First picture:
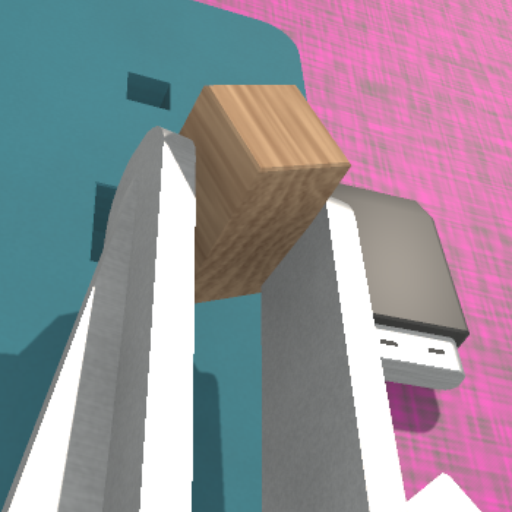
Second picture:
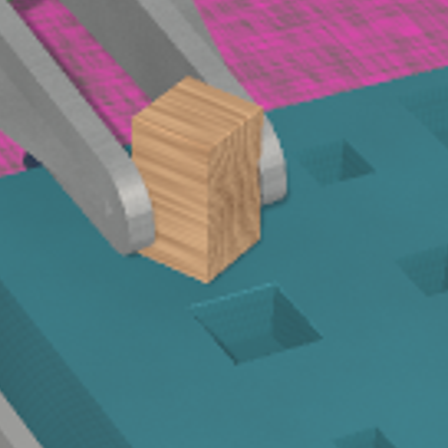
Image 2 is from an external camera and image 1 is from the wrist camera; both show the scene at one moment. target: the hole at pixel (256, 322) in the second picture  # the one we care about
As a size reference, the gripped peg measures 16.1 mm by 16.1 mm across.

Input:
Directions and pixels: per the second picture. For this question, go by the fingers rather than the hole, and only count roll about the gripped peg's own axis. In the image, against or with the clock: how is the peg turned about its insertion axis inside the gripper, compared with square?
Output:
against the clock
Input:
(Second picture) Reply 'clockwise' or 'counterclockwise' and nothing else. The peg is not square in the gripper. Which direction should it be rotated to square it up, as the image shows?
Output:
clockwise
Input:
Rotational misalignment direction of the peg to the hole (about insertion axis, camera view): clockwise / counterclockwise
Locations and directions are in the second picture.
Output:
counterclockwise
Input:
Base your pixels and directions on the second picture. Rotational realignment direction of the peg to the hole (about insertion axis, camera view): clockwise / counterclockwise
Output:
clockwise
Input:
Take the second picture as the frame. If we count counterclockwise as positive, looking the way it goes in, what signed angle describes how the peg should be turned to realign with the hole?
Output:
-26°
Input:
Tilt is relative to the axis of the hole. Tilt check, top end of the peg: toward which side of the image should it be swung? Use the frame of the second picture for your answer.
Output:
Right
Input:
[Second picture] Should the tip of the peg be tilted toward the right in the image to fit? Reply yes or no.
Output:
no
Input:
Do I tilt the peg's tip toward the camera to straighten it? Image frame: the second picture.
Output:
Yes.
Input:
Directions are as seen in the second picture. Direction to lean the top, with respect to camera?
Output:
Away from the camera.
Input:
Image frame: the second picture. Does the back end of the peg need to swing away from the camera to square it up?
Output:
Yes
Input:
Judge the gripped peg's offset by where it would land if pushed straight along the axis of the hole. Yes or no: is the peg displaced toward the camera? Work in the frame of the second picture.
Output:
No
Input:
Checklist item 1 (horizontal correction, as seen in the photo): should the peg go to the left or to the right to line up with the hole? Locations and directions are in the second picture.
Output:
Right
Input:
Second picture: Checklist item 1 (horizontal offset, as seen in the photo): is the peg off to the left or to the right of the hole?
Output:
Left
